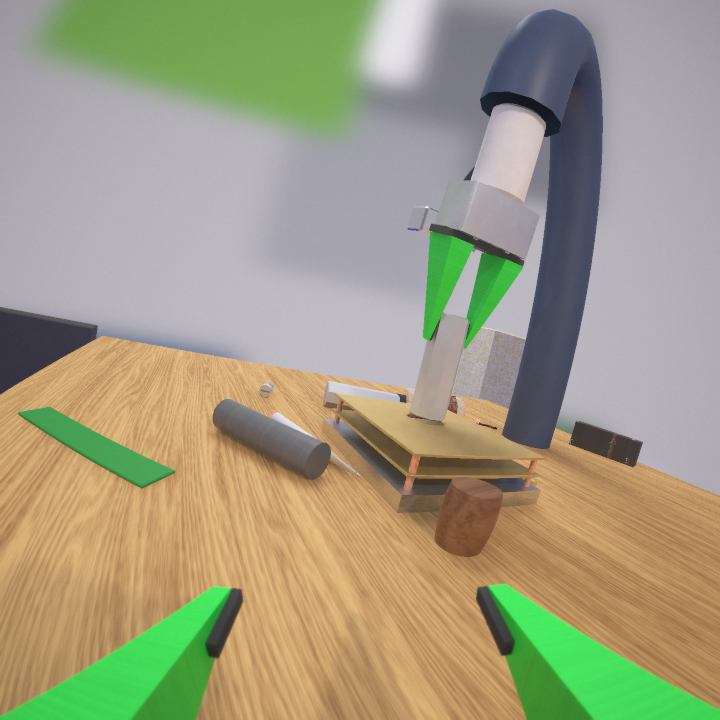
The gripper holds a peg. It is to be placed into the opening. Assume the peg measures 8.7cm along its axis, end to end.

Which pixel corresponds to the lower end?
(426, 416)
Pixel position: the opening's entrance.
(425, 419)
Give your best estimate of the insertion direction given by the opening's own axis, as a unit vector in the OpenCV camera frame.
[-0.22, 0.97, 0.09]
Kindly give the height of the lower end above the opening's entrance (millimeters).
2.4 mm
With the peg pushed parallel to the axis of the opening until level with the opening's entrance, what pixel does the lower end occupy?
(426, 419)
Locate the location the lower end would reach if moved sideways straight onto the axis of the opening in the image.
(426, 416)
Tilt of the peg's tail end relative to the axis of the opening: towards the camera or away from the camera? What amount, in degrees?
0°
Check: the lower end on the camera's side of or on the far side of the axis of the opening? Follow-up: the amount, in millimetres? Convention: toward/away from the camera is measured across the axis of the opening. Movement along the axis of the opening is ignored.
Can't tell exactly from this view: somewhere between 13.0 mm to the camera's side and 5.0 mm to the far side. A closer look or another angle would help.
